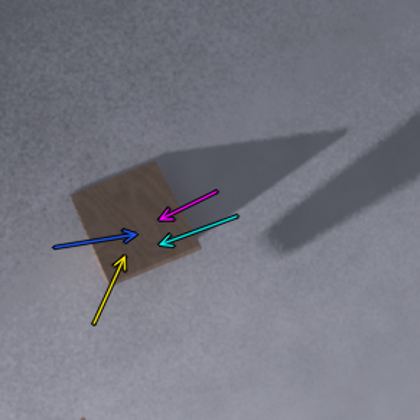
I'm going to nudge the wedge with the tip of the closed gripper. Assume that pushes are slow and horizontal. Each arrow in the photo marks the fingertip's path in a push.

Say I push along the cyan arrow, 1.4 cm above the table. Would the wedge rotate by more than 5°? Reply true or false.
true
